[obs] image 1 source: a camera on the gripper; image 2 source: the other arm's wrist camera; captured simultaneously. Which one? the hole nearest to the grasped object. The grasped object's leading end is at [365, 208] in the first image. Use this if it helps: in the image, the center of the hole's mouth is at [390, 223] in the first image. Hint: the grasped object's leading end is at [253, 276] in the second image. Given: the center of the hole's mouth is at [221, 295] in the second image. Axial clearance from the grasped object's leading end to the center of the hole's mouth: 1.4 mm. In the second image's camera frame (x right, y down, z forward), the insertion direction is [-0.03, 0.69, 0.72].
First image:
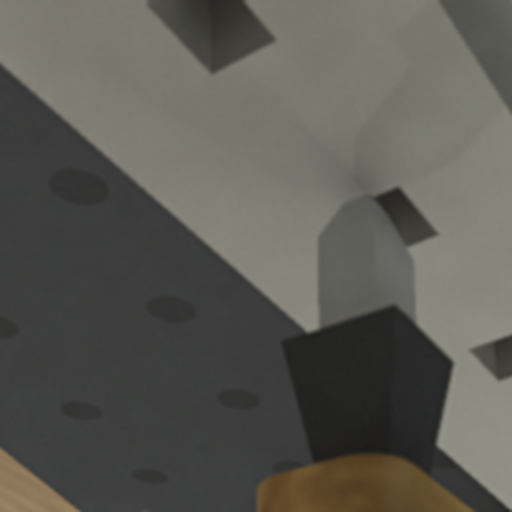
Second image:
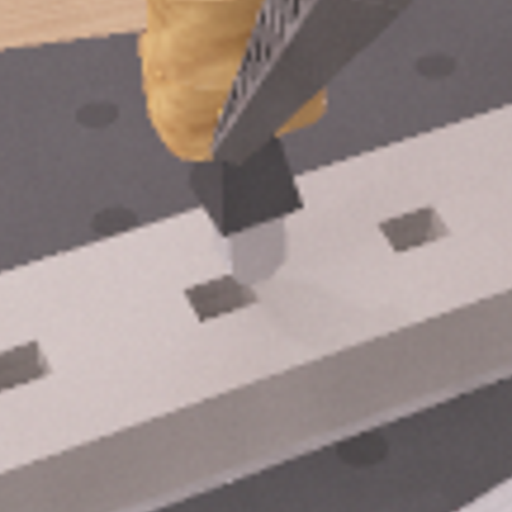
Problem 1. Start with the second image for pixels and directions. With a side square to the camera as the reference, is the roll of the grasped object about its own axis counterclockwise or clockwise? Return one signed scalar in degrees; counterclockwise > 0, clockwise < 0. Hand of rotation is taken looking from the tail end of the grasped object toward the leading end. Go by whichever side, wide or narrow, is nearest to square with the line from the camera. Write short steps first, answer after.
Across its leading end, its midline runs from [241, 281] to [266, 272]
Square to the camera, that would run from [240, 278] to [267, 275]
So it's rolled about 20° counterclockwise
So: 20
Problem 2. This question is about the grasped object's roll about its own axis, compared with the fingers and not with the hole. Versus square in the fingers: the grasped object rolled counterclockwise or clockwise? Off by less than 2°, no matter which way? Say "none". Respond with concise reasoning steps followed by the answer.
Across its leading end, its midline runs from [241, 281] to [266, 272]
Square in the fingers, that would run from [240, 276] to [267, 276]
So it's rolled about 28° counterclockwise
So: counterclockwise
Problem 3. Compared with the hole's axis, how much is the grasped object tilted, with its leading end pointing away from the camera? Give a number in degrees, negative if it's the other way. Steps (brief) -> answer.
Leading end at [253, 276]
30 mm back along its center line: [238, 112]
If it were straight, that would be at [248, 118]
The difference has a component of 6.3 px away from the camera
At about 5.37 px/mm, that's 6.3 / 5.37 = 1.2 mm
Its tail end leans asin(1.2 / 30) = 2° that way, so its leading end points towards the camera
So: -2
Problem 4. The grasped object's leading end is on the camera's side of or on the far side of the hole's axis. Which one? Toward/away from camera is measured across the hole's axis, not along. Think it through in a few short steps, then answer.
The second image: leading end at [253, 276], hole at [221, 295]
The first image: leading end at [365, 208], hole at [390, 223]
Let g be the gap along the axis, d the offset away from the second image's camera, and s the offset to the right in the second image
s ≈ 4.6 mm
In the second image it looks 2.4 mm out along the axis: 0.67 g + 0.74 d - 0.01 s = 2.4
In the first image it looks -2.3 mm across the axis (right is positive): -1.0 d - 0.06 s = -2.3
Solving: g = 1.4 mm, d = 2.0 mm
So: far side
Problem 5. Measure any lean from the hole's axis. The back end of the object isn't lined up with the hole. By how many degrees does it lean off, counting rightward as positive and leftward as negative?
-2°
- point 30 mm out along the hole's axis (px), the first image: [411, 498]
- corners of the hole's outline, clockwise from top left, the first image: [339, 211], [398, 186], [439, 234], [382, 257]
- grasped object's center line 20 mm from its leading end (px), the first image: [370, 398]
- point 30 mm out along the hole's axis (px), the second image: [212, 138]
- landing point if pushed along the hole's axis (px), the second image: [254, 283]
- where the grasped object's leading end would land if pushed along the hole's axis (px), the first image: [364, 195]
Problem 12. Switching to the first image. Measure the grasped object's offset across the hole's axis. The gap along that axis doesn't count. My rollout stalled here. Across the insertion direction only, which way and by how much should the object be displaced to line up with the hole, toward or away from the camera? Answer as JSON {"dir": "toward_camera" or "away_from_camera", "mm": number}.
{"dir": "away_from_camera", "mm": 4.5}
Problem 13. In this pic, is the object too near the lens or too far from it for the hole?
Too near
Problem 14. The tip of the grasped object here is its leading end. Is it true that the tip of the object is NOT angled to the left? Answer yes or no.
yes
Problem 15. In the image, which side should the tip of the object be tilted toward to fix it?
Left
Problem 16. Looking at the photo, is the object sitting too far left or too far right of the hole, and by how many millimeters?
Too far left, 2.3 mm
